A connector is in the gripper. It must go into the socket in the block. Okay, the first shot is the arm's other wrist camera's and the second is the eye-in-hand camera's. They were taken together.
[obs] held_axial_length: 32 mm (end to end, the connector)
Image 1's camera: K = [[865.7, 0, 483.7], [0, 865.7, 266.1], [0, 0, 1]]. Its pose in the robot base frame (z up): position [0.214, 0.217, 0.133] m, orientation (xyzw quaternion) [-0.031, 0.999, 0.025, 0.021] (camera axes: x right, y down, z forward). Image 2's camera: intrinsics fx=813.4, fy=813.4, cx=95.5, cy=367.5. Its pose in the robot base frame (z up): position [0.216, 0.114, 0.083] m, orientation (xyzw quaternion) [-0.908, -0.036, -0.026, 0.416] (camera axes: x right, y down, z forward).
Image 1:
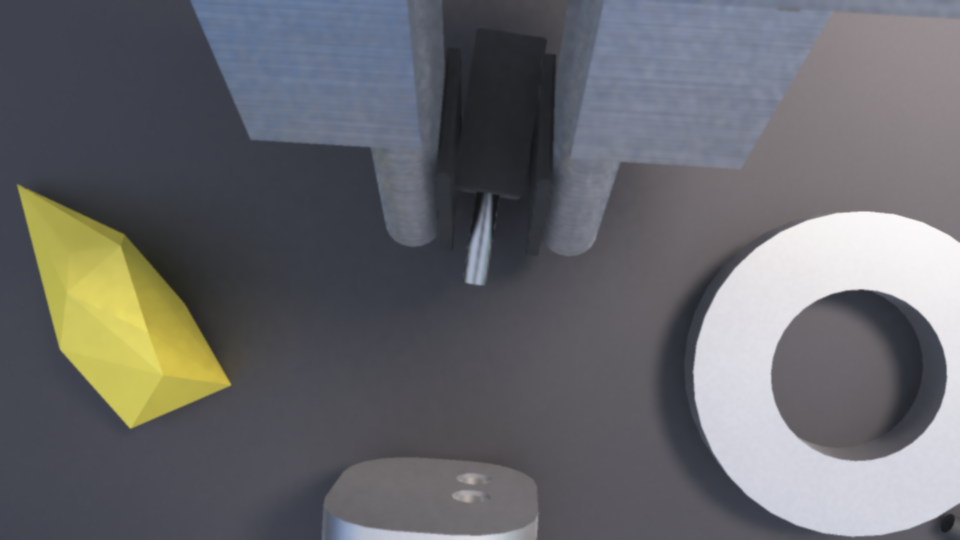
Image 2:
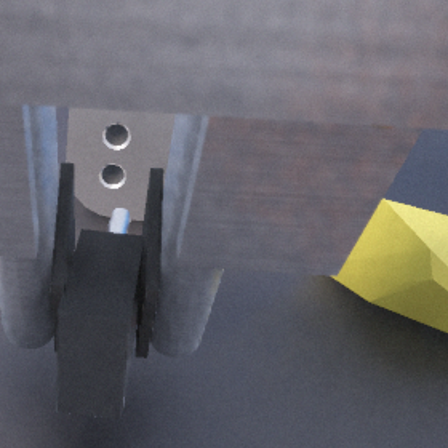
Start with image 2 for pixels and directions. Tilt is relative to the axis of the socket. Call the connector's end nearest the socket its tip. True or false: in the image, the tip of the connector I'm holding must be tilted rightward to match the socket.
False
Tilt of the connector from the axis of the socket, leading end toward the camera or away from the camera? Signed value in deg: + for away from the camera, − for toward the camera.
0.5
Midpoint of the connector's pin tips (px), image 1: (474, 280)
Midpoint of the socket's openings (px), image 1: (472, 487)
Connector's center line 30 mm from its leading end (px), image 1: (508, 63)
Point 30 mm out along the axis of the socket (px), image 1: (485, 273)
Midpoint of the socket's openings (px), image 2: (114, 156)
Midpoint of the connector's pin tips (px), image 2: (119, 239)
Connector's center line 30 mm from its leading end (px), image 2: (93, 357)
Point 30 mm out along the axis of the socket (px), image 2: (109, 242)
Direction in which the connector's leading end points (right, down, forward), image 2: [0.13, -0.64, 0.76]
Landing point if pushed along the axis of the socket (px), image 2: (122, 156)
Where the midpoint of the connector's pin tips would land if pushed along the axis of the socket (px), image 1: (462, 486)
